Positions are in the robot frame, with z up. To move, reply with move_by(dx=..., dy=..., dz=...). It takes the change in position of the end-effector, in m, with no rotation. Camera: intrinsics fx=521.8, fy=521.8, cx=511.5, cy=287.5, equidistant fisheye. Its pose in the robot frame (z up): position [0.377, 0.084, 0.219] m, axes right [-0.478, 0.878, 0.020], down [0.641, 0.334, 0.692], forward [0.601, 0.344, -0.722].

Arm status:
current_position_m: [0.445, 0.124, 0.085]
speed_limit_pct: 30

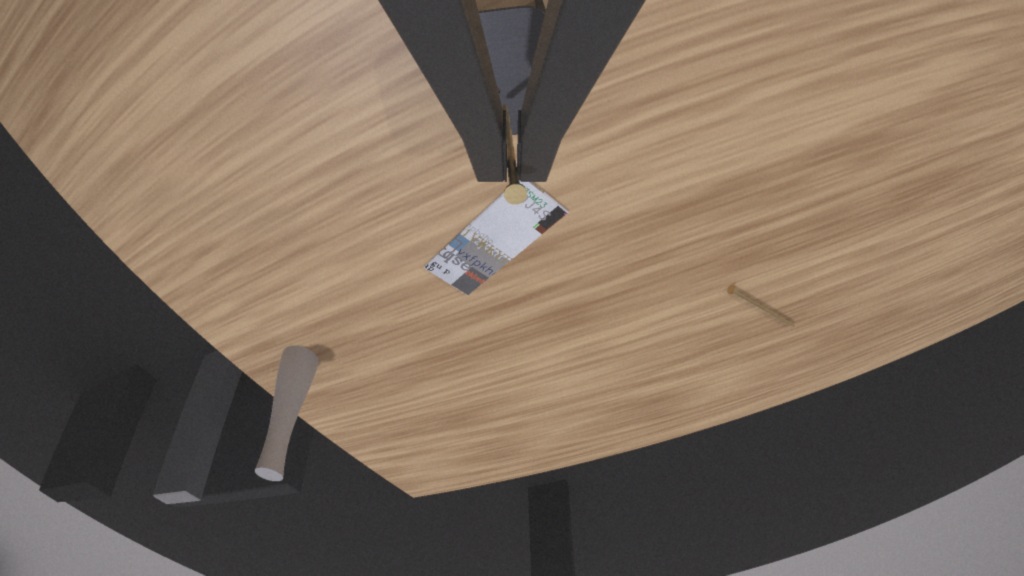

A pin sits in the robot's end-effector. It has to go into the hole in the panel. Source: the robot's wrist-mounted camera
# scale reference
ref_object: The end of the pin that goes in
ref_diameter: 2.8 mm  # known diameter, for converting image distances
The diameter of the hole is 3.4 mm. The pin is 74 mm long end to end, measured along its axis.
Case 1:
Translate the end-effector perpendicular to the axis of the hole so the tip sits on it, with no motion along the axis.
move_by(dx=-0.002, dy=-0.005, dz=0.000)
